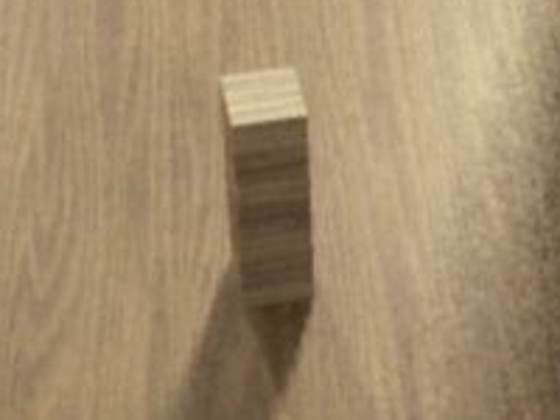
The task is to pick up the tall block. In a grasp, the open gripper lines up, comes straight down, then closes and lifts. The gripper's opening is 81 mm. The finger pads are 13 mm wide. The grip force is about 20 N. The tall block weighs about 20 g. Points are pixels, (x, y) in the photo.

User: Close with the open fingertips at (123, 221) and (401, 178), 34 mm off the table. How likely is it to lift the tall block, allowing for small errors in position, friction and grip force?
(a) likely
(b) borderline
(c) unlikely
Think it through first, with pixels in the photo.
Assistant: Way in: clear.
The fingers overlap it by 34 mm from their tips.
Width at the pads: 21 mm
Once gripped, the pads press on it head-on.
Weight: about 20 g
Center of mass: (268, 188), 5 mm horizontally from the middle of where it's gripped
The pads can hold that.
Answer: a
